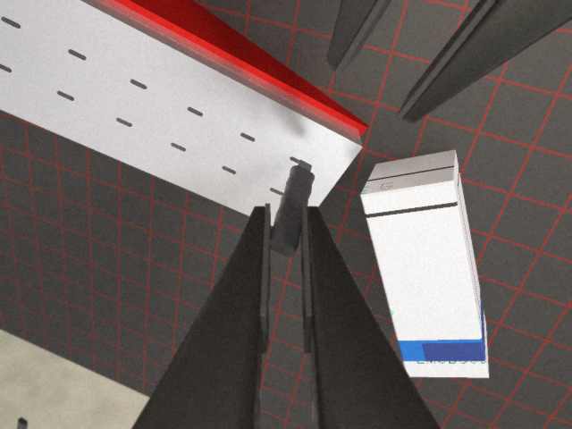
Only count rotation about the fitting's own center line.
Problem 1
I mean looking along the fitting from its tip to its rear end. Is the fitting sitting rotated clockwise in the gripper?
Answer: no

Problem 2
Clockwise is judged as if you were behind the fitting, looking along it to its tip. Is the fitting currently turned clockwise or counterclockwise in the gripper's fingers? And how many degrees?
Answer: 25 degrees clockwise
